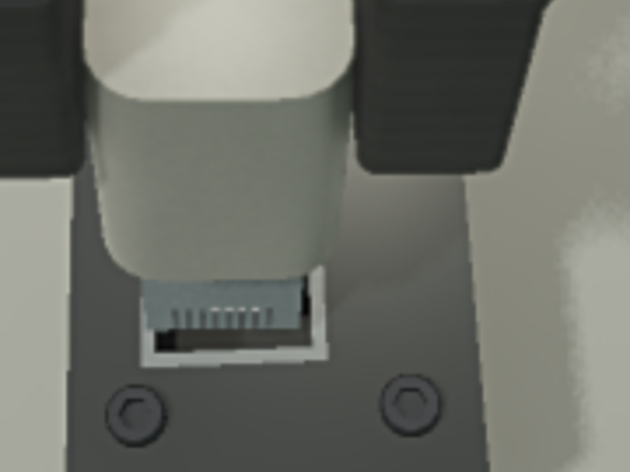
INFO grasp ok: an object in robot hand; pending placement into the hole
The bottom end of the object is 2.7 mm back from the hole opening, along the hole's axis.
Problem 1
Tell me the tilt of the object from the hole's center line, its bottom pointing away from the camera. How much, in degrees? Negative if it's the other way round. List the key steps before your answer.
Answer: If it were straight, the object would be seen about 19° from end-on
It's seen about 25° from end-on
Its top leans 25 - 19 = 6° further from the camera, so its bottom points nearer to the camera
=> -6

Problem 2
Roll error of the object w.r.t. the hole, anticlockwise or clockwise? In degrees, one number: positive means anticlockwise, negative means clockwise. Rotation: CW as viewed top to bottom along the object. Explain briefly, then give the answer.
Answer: Across its bottom, its midline runs from (146, 291) to (297, 289)
Matched to the hole, that would run from (146, 291) to (297, 289)
So it's rolled about 0°
=> 0

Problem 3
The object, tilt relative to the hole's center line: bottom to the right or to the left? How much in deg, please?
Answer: 7 deg left

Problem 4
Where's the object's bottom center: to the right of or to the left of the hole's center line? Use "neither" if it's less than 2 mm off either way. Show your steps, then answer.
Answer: Bottom at (221, 290), hole at (232, 305)
Gap along the axis ≈ 2.7 mm
Pushed straight in, it lands at (225, 301)
Its miss has a component of 6.0 px to the left
Scale that way ≈ 12.73 px/mm
Offset = 6.0 / 12.73 = 0.5 mm
=> neither
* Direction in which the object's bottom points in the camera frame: [0.02, 0.54, 0.84]
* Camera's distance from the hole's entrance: 13.4 cm
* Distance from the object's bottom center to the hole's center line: 0.7 mm
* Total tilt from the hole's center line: 8 deg
